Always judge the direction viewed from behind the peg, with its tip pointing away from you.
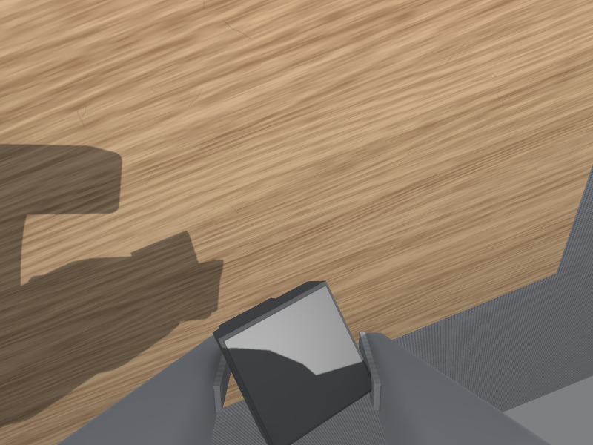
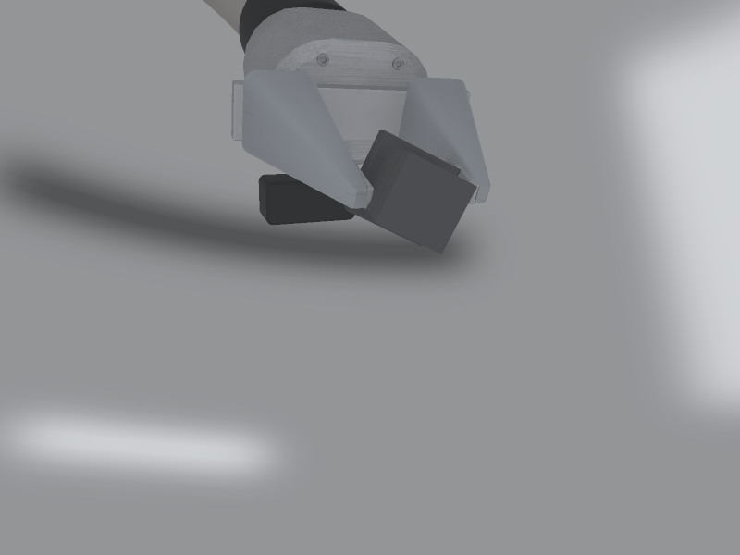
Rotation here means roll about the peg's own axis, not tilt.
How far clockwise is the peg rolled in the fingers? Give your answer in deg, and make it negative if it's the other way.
-26
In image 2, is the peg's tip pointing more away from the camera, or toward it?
Toward
